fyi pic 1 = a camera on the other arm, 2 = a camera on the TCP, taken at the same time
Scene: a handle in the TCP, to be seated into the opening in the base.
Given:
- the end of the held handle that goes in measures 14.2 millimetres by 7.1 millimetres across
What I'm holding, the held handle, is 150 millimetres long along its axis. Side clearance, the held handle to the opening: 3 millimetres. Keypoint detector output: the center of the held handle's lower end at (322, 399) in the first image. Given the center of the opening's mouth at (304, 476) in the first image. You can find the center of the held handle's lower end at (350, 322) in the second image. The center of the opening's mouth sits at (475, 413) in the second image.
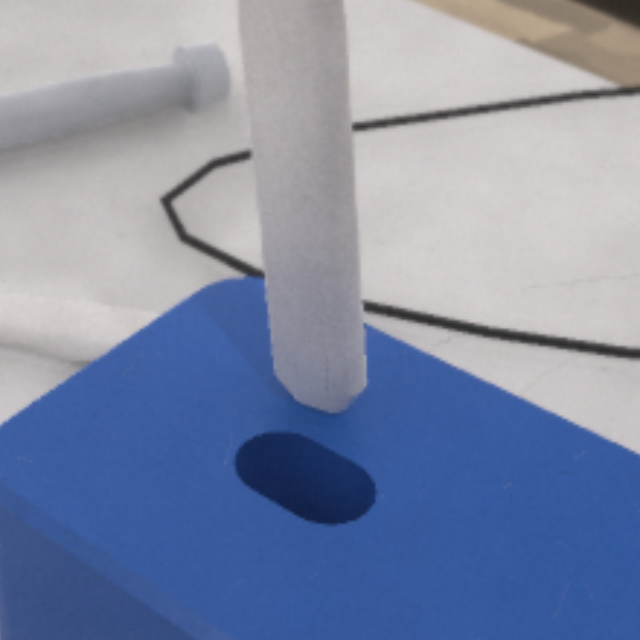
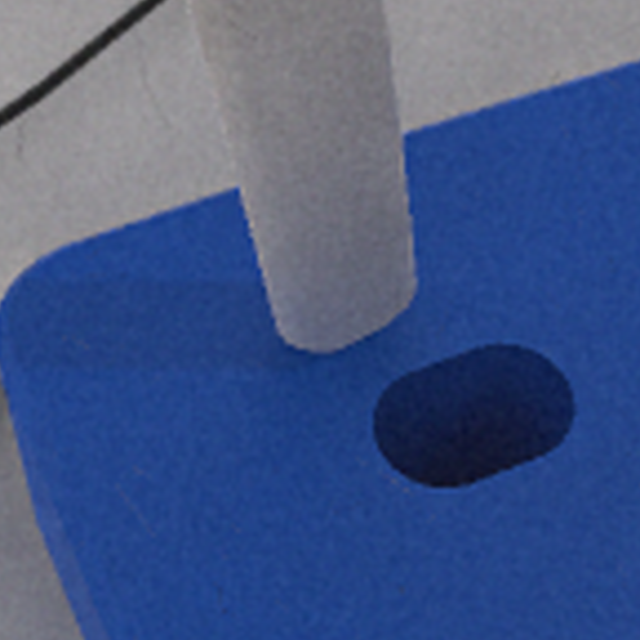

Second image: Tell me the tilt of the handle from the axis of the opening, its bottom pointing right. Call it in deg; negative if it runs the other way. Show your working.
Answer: Bottom at (350, 322)
30 mm back along its center line: (315, 134)
If it were straight, that would be at (371, 111)
The difference has a component of 50.6 px left
At about 12.41 px/mm, that's 50.6 / 12.41 = 4.1 mm
Its rear end leans asin(4.1 / 30) = 8° that way, so its bottom points right
So: 8
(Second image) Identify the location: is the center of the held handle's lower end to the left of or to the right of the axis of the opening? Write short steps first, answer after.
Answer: Bottom at (350, 322), opening at (475, 413)
Gap along the axis ≈ 0.9 mm
Pushed straight in, it lands at (349, 327)
Its miss has a component of 138.8 px left
Scale that way ≈ 10.4 px/mm
Offset = 138.8 / 10.4 = 13.3 mm
So: left
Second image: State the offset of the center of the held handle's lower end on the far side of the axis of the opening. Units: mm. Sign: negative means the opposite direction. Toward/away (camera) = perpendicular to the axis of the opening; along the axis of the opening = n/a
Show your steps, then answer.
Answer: The second image: bottom at (350, 322), opening at (475, 413)
The first image: bottom at (322, 399), opening at (304, 476)
Let g be the gap along the axis, d the offset away from the second image's camera, and s the offset to the right in the second image
s ≈ -13.3 mm
In the second image it looks 5.4 mm out along the axis: 0.53 g + 0.84 d + 0.07 s = 5.4
In the first image it looks 1.5 mm across the axis (right is positive): 0.93 d + 0.37 s = 1.5
Solving: g = 1.0 mm, d = 6.9 mm
So: 6.9
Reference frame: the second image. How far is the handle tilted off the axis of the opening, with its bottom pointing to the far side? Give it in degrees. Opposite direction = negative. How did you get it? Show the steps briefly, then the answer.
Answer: Bottom at (350, 322)
30 mm back along its center line: (315, 134)
If it were straight, that would be at (371, 111)
The difference has a component of 27.9 px to the near side
At about 9.25 px/mm, that's 27.9 / 9.25 = 3.0 mm
Its rear end leans asin(3.0 / 30) = 6° that way, so its bottom points to the far side
So: 6
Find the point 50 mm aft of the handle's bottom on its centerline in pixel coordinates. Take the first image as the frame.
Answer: (294, 59)
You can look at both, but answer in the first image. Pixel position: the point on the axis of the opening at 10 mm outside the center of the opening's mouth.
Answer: (309, 419)
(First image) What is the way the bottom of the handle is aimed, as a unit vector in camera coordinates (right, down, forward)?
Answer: [0.12, 0.84, 0.53]
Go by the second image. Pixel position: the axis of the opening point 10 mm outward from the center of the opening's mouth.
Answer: (490, 355)
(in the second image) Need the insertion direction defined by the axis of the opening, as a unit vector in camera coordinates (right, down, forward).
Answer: [0.07, 0.48, 0.88]
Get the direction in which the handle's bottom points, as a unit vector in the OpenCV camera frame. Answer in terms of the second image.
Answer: [0.23, 0.41, 0.88]
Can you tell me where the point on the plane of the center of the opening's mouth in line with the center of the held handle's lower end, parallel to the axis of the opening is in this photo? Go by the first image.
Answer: (321, 404)
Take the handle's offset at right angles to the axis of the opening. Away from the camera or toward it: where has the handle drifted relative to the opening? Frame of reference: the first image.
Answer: Away from it
